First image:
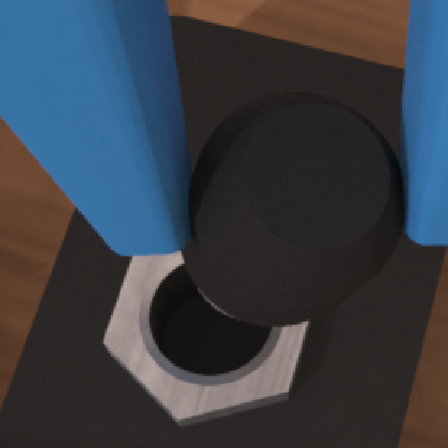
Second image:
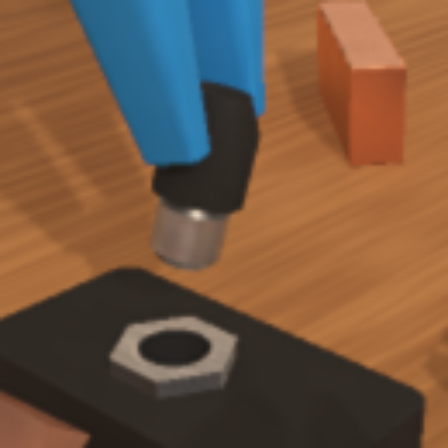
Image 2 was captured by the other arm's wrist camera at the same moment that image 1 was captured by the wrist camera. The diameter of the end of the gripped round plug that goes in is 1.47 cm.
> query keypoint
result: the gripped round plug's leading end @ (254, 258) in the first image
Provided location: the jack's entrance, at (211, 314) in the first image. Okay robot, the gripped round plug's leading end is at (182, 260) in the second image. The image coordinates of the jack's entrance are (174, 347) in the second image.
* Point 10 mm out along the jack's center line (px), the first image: (205, 289)
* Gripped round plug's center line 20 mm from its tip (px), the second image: (204, 167)
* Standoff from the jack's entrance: 17 mm
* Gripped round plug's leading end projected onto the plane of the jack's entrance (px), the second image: (183, 333)
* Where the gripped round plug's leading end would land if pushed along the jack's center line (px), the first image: (259, 305)

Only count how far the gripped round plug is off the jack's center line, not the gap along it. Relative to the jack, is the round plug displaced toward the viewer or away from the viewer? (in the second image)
Away from the viewer

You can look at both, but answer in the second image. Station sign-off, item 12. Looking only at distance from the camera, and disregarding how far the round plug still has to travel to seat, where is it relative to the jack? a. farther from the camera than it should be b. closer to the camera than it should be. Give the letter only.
a

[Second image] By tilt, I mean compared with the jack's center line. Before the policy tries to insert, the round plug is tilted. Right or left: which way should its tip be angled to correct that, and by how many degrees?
Right, 13 degrees

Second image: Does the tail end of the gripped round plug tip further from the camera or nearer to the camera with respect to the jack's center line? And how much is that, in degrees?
5 deg further

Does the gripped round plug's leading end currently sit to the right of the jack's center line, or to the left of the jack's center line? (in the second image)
Right

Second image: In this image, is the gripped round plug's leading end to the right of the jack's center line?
Yes
